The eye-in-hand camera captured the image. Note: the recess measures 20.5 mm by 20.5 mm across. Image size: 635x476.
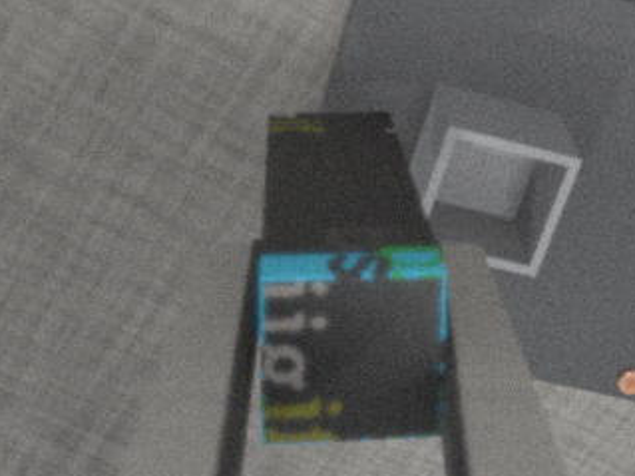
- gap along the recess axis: 4 mm
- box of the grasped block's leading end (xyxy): [271, 113, 386, 224]
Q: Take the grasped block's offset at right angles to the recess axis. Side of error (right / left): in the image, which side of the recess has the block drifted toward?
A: Left
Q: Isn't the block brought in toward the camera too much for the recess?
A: Yes
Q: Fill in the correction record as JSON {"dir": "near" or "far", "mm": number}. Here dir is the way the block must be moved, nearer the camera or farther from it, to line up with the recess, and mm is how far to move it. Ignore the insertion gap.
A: {"dir": "far", "mm": 14}
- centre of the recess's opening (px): (493, 203)
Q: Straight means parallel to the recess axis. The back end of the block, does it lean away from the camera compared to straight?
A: No
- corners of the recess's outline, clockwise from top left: (456, 137), (569, 166), (529, 266), (419, 240)
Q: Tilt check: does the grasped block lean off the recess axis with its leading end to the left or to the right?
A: left
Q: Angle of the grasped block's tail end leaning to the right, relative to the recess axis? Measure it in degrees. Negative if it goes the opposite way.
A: 4
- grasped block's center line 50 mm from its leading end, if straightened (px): (328, 361)
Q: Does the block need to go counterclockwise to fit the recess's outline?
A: No
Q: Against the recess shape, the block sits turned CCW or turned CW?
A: CCW
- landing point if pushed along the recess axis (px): (328, 158)
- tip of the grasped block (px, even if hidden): (328, 169)
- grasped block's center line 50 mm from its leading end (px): (346, 308)
